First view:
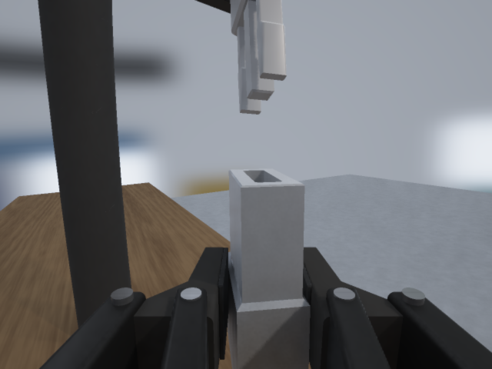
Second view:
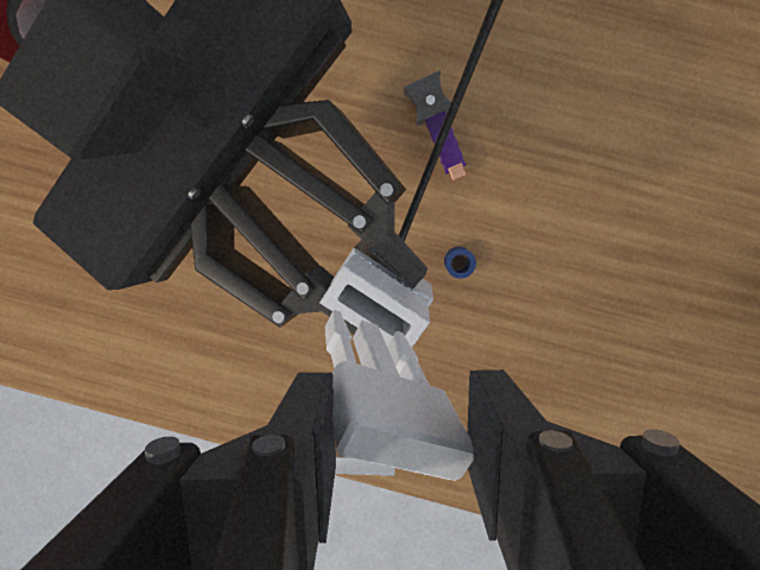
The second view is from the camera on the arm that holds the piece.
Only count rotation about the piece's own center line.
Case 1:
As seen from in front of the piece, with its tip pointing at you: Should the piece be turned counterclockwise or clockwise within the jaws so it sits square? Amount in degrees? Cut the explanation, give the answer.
Clockwise, 27 degrees
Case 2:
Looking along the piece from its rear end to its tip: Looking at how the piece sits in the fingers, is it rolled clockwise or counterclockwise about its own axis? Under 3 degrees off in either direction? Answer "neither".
Clockwise
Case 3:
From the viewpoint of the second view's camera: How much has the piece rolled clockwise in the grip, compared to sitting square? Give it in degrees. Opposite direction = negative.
27
